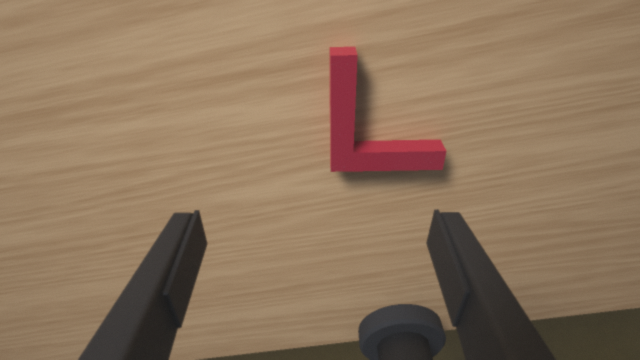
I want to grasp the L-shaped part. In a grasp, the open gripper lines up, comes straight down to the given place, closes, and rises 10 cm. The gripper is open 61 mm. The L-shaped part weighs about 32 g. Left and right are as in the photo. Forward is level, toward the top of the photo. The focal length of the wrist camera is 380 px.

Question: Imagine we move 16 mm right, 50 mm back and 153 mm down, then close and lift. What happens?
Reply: It's held firmly, and lifts cleanly.
